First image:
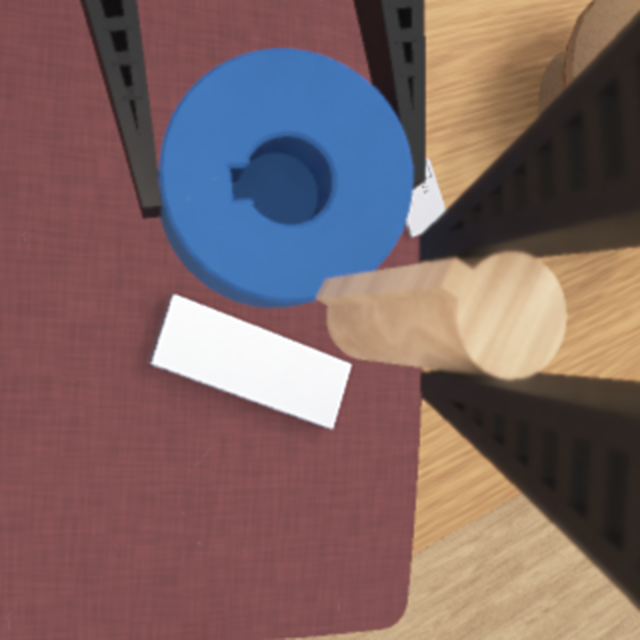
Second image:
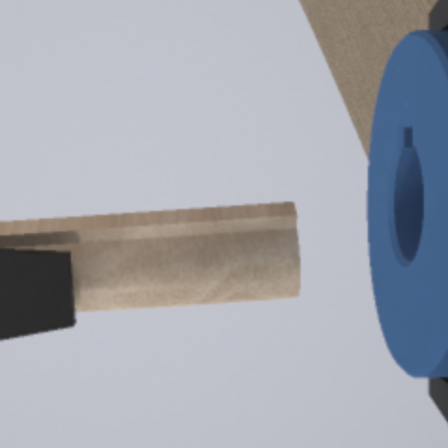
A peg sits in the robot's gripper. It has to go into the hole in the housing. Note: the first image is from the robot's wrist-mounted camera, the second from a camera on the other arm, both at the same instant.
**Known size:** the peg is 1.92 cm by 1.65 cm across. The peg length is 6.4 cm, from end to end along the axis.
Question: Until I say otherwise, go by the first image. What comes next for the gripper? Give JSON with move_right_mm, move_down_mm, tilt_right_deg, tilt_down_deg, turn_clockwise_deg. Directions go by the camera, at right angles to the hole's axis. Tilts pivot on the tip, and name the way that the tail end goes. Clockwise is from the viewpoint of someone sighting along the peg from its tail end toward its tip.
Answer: {"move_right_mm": -12.8, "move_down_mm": -28.9, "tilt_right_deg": -4, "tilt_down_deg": -2, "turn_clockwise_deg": -34}

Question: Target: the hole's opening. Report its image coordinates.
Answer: (289, 179)

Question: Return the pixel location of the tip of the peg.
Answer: (367, 316)

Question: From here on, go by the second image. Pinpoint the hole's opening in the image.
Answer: (404, 202)

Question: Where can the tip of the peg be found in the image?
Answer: (294, 254)

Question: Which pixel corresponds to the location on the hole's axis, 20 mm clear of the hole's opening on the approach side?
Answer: (281, 202)

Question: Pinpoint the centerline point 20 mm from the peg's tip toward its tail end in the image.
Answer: (189, 262)

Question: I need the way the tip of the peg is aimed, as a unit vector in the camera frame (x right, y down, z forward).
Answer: [0.99, -0.07, -0.09]

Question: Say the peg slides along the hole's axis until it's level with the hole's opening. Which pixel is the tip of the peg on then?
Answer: (359, 254)

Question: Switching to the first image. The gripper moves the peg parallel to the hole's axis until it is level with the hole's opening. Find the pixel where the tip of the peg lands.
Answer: (352, 319)

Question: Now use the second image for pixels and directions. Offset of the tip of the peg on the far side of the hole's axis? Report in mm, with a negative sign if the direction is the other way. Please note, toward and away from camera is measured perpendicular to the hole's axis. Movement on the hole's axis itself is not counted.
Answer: 30.4

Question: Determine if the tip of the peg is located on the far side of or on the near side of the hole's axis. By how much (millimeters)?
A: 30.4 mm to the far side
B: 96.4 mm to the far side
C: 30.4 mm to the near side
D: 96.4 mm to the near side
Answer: A
